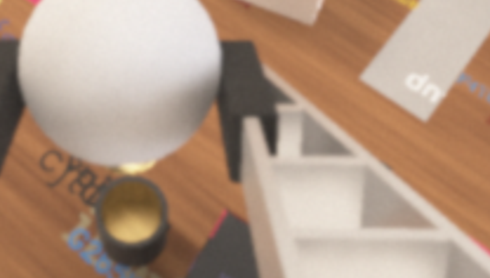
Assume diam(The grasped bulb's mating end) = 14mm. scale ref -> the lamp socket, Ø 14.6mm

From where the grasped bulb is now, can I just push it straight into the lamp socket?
Yes. It's lined up and straight, so slide it straight in.
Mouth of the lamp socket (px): (131, 210)
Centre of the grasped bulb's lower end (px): (127, 142)
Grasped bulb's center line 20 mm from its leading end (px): (122, 97)
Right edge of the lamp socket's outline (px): (162, 208)
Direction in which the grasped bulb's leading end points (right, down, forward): [0.04, 0.53, 0.85]
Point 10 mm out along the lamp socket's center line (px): (130, 196)
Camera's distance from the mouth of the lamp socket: 19.5 cm
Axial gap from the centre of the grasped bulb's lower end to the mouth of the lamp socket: 40.7 mm
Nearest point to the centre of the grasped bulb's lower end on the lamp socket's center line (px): (125, 142)
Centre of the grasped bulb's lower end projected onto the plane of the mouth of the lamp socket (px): (132, 210)
